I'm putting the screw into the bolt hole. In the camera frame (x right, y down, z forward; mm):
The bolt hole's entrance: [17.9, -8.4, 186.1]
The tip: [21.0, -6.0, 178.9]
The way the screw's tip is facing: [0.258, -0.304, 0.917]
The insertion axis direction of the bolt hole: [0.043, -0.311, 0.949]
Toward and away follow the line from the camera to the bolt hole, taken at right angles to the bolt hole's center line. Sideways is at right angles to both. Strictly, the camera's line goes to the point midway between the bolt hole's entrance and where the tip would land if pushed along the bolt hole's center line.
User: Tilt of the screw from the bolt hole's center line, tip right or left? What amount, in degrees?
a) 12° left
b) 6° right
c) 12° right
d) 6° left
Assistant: c

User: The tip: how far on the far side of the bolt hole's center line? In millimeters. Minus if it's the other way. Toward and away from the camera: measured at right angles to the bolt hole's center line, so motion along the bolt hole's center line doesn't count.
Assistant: 1

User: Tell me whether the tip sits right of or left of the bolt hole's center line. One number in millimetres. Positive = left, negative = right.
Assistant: -3
